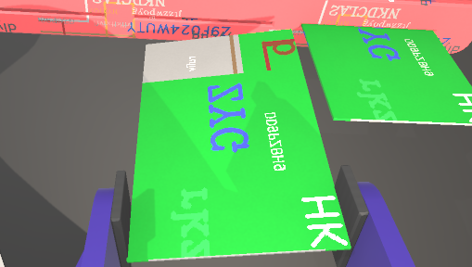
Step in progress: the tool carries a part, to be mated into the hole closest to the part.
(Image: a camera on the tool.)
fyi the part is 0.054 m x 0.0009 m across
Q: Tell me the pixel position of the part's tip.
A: [217, 37]
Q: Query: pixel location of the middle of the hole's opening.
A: [204, 20]
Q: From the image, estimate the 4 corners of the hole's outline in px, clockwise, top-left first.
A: [137, 16], [270, 22], [269, 25], [137, 18]
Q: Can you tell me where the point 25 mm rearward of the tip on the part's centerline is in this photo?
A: [221, 83]
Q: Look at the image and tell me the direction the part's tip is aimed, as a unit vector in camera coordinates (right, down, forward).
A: [0.00, -0.74, 0.67]
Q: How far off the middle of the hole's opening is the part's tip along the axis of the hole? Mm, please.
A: 11.9 mm
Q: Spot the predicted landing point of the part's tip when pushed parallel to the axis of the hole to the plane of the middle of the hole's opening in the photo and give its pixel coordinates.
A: [215, 19]
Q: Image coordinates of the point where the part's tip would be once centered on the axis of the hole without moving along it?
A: [205, 38]
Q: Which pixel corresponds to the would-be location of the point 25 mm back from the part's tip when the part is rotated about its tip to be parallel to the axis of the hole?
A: [222, 81]
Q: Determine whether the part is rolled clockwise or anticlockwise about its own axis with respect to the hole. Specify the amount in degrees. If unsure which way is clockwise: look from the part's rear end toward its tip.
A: 11.4° anticlockwise
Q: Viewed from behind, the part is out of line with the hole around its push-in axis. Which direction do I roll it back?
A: Clockwise
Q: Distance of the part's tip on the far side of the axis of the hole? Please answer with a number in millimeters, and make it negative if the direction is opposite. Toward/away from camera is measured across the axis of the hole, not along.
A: -0.1
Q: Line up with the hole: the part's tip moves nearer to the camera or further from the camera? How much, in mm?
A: 0.1 mm further
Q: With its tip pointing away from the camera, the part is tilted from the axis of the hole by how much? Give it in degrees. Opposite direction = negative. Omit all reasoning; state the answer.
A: -1.4
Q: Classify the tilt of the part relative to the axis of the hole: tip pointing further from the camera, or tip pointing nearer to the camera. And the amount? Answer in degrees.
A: 1.4° nearer
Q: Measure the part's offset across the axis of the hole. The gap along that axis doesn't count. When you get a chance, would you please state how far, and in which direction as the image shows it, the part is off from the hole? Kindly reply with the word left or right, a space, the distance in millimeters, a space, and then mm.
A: right 4.6 mm
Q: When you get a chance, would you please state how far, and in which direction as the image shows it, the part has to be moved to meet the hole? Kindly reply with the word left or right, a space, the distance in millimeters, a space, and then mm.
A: left 4.6 mm
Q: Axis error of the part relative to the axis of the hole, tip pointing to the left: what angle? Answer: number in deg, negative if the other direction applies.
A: -0.8
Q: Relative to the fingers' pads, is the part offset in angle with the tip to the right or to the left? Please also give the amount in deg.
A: 1.0° right
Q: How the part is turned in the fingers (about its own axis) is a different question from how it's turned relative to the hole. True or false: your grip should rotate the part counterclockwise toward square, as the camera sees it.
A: False
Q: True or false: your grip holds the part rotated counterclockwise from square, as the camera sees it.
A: True
